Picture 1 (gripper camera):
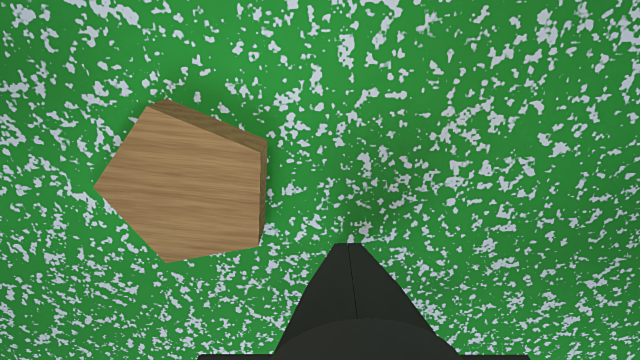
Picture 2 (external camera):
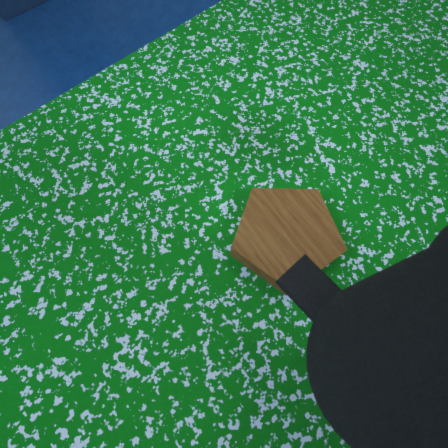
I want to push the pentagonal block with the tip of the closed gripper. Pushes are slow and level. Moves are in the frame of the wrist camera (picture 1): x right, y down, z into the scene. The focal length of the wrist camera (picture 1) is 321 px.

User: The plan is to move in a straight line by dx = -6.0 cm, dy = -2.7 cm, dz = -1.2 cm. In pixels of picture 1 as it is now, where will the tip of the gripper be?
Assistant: (208, 191)

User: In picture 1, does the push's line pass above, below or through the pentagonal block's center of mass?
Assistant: Through it

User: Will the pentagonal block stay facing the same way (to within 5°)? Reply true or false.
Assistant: true

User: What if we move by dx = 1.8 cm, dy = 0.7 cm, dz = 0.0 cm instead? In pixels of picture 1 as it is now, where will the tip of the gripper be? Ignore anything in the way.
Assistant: (387, 266)

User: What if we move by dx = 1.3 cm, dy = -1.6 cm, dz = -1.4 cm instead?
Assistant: (382, 218)
